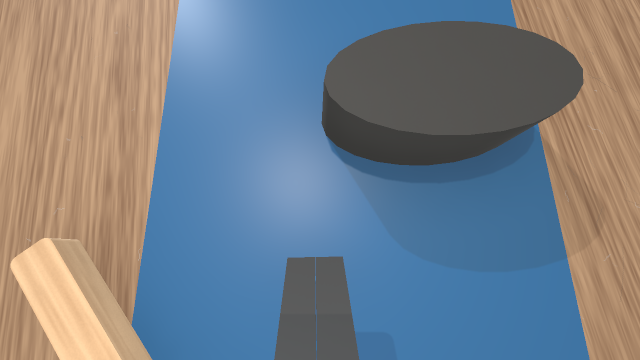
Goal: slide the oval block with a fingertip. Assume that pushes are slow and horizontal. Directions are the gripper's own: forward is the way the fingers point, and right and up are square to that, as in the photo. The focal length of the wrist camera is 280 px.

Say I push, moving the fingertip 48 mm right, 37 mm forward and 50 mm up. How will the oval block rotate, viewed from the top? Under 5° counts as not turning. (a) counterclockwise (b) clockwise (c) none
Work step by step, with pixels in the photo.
The push goes from (315, 277) to (428, 115).
In the photo, it goes mostly up.
The center of mass is at (435, 99). Projected to the push's height, it's at (449, 81).
The push's line passes through the center of mass.
Pushing up, through the center of mass, slides it with almost no turn.
Answer: c

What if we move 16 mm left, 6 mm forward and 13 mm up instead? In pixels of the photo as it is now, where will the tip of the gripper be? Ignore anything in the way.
(270, 236)

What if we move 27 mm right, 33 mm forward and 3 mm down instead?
(373, 233)
